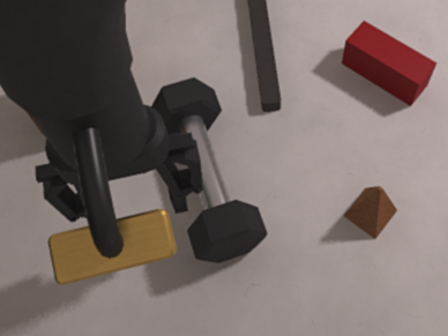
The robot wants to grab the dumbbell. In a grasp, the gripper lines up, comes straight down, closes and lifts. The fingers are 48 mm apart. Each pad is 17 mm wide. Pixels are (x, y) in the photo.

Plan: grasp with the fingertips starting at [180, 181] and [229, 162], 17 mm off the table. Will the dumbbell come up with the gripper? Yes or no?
Yes
